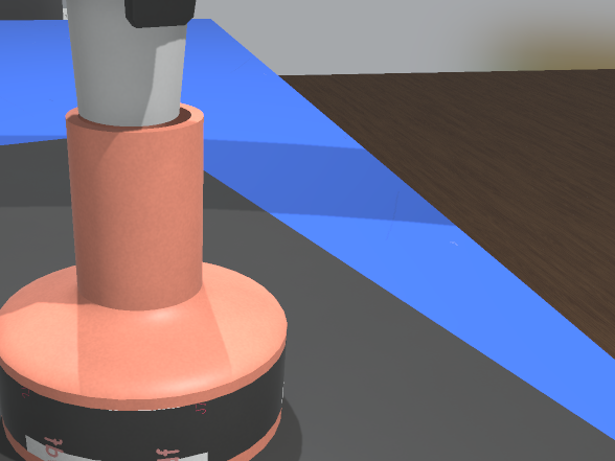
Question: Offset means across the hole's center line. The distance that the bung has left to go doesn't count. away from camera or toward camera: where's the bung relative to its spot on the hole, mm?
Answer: toward camera, 2 mm

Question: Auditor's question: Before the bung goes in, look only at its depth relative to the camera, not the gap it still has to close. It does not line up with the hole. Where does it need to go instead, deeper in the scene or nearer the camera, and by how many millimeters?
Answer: Deeper in the scene, 2 mm

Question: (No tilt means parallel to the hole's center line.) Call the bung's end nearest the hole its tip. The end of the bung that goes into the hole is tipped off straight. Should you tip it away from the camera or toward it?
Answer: toward

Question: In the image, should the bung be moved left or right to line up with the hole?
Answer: Right

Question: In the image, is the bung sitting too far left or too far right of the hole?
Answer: Left

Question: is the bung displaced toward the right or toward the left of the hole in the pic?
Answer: toward the left
